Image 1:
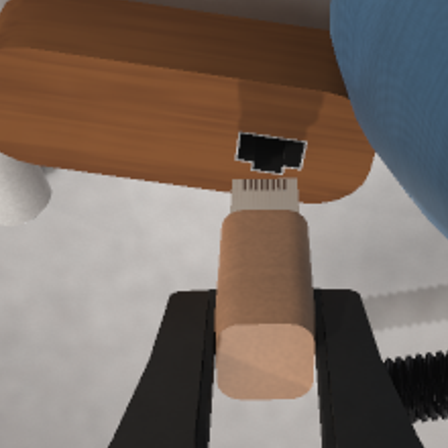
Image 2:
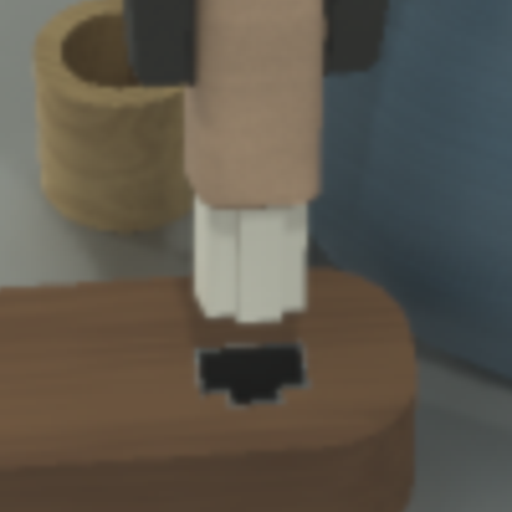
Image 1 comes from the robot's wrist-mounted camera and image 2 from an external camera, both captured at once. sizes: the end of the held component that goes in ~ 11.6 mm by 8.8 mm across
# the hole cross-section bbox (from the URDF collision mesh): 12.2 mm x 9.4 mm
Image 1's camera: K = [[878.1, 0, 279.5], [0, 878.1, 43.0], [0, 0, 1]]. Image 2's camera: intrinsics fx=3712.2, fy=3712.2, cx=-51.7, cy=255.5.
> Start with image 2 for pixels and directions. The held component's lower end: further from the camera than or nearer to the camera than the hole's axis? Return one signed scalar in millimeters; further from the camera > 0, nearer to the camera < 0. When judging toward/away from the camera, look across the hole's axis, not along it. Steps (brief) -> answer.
Image 2: tip at (249, 302), hole at (251, 368)
Image 1: tip at (264, 193), hole at (270, 150)
Let g be the gap along the axis, d the offset away from image 2's camera, and s the offset to the right in image 2
s ≈ -0.2 mm
In image 2 it looks 7.7 mm out along the axis: 0.72 g + 0.7 d = 7.7
In image 1 it looks 7.7 mm out along the axis: 0.73 g - 0.68 d + 0.09 s = 7.7
Solving: g = 10.6 mm, d = 0.1 mm
=> 0.1
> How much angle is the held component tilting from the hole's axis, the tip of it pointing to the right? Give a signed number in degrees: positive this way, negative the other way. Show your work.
Tip at (249, 302)
30 mm back along its center line: (253, 65)
If it were straight, that would be at (246, 106)
The difference has a component of 7.6 px to the right
At about 8.93 px/mm, that's 7.6 / 8.93 = 0.9 mm
Its tail end leans asin(0.9 / 30) = 2° that way, so its tip points to the left
=> -2
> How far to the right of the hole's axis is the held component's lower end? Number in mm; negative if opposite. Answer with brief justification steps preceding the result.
Tip at (249, 302), hole at (251, 368)
Gap along the axis ≈ 10.7 mm
Pushed straight in, it lands at (249, 368)
Its miss has a component of 1.6 px to the left
Scale that way ≈ 8.45 px/mm
Offset = 1.6 / 8.45 = 0.2 mm
=> -0.2
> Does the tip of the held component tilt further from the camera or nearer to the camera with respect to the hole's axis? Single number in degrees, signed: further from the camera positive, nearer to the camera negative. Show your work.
If it were straight, the held component would be seen about 47° from end-on
It's seen about 64° from end-on
Its tail end leans 64 - 47 = 17° further from the camera, so its tip points nearer to the camera
=> -17
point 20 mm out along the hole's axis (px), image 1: (261, 235)
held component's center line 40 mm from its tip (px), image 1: (265, 352)
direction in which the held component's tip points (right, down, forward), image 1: [-0.02, -0.39, 0.92]
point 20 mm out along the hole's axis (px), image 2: (250, 244)
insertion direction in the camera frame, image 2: [0.06, 0.74, 0.67]
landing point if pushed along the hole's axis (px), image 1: (269, 150)
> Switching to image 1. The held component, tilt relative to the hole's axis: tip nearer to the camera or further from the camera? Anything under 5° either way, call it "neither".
further
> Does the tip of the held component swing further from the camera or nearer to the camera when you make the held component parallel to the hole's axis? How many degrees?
nearer, 17°
